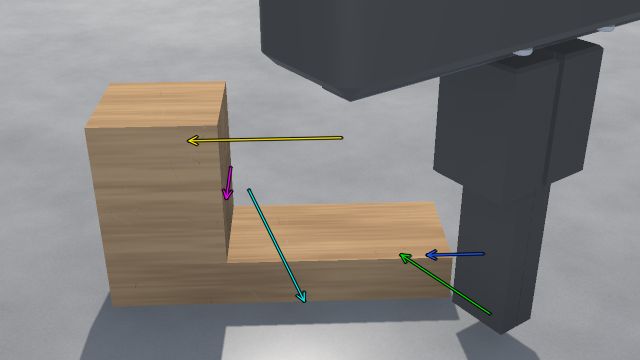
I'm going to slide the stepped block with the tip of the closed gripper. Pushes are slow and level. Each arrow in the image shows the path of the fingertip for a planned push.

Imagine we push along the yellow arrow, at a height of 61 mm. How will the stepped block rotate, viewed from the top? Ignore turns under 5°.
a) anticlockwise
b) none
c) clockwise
c
